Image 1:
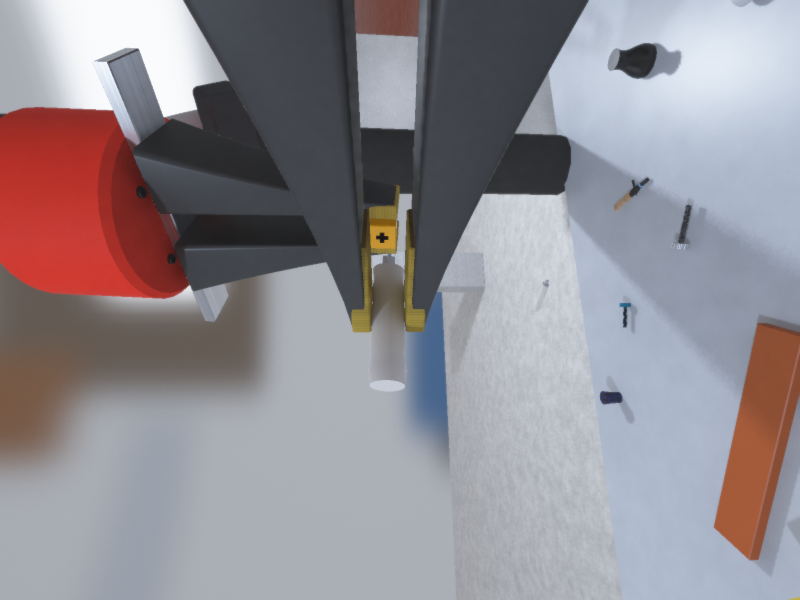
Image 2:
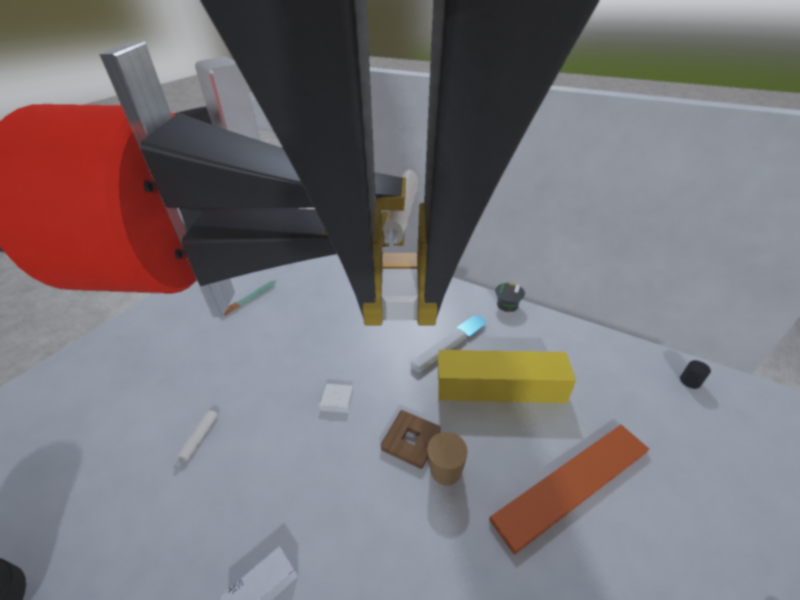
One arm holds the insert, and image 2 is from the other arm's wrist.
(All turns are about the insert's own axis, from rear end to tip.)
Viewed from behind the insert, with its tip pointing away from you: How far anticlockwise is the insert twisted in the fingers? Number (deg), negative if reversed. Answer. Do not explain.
-8
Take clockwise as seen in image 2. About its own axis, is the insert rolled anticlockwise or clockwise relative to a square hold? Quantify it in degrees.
8 deg anticlockwise
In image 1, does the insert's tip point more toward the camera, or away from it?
Away
